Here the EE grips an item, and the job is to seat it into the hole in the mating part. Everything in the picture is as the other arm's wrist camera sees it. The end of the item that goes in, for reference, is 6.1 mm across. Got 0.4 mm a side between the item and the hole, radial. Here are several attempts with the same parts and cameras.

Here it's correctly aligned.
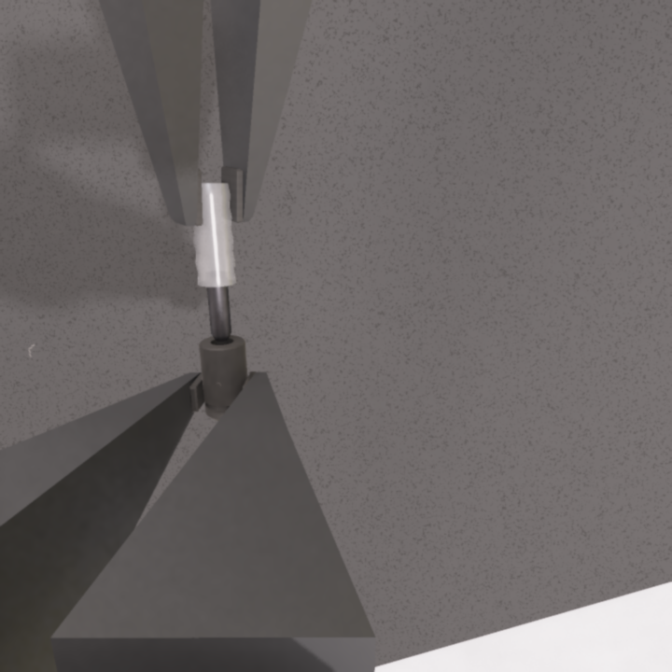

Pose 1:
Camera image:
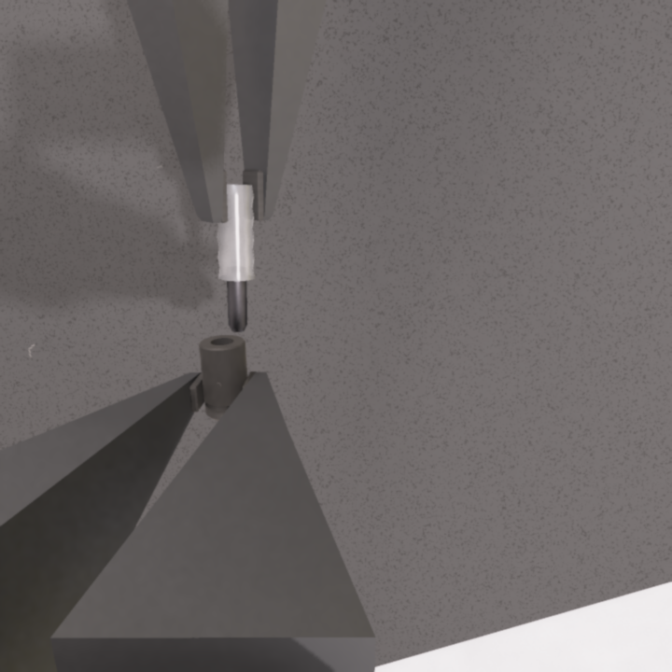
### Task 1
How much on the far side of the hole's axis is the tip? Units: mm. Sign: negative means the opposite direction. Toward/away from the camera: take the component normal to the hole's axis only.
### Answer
9
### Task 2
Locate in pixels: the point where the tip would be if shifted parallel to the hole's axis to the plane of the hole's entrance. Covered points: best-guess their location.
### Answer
[238, 331]
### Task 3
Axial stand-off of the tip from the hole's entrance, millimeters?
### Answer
0 mm

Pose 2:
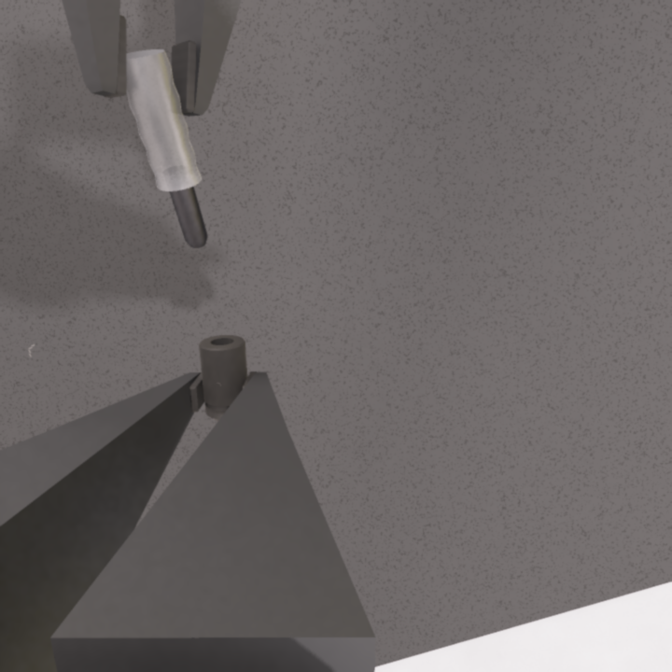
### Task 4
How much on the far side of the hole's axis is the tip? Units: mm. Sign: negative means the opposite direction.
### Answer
-6
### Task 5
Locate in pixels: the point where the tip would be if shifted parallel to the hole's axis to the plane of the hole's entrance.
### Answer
[208, 349]
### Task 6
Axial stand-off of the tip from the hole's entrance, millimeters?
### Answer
30 mm

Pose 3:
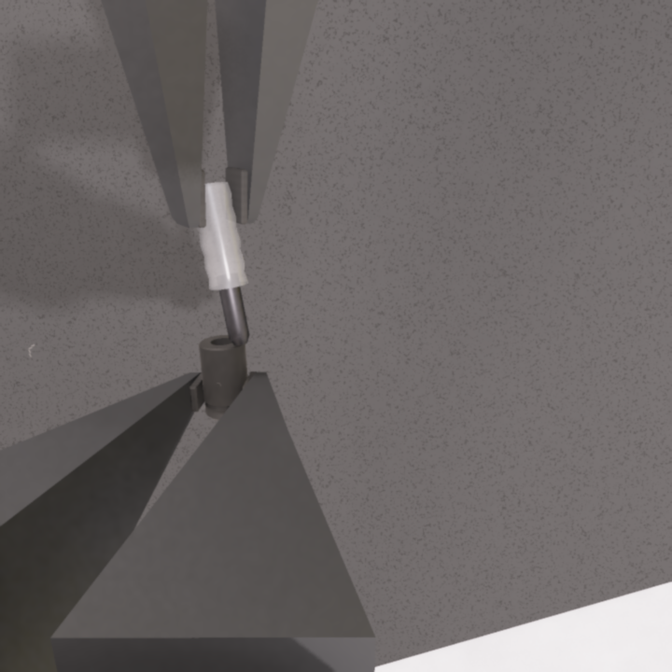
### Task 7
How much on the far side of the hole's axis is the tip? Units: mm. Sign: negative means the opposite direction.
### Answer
-6
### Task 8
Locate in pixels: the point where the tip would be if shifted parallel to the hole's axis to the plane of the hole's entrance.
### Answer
[240, 346]
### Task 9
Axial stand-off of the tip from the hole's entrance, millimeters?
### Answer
1 mm
